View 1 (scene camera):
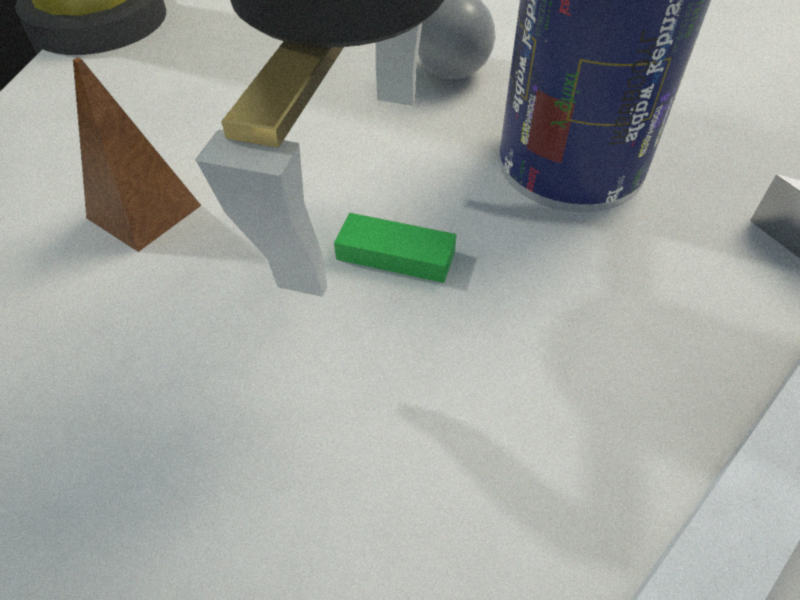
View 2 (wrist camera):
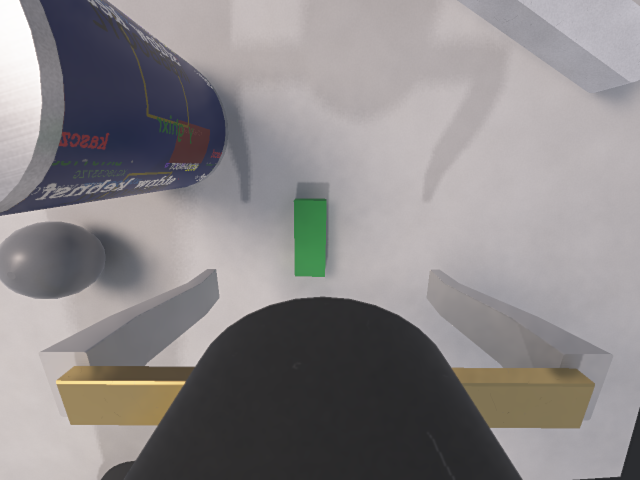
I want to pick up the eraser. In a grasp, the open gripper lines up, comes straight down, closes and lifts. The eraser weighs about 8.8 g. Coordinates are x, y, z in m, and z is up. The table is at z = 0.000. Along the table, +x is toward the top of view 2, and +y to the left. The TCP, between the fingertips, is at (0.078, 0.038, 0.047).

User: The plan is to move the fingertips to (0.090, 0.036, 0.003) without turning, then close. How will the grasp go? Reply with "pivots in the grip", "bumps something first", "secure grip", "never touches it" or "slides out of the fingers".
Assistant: secure grip

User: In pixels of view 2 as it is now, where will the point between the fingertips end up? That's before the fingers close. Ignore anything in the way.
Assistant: (325, 237)
